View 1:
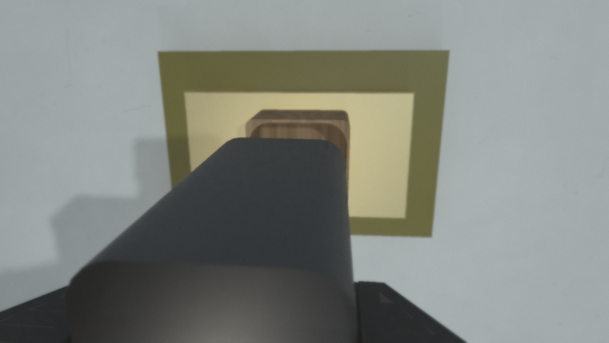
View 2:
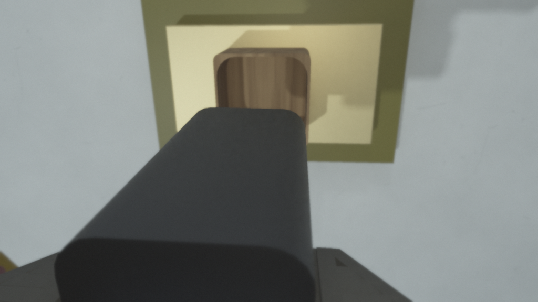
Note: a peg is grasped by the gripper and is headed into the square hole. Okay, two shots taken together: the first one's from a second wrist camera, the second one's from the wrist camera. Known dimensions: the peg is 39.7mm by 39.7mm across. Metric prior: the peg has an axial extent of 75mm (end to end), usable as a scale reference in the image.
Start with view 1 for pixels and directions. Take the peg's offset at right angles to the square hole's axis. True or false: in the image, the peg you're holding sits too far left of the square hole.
True

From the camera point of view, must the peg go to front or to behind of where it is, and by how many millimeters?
To behind, 8 mm

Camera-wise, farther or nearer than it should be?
Nearer
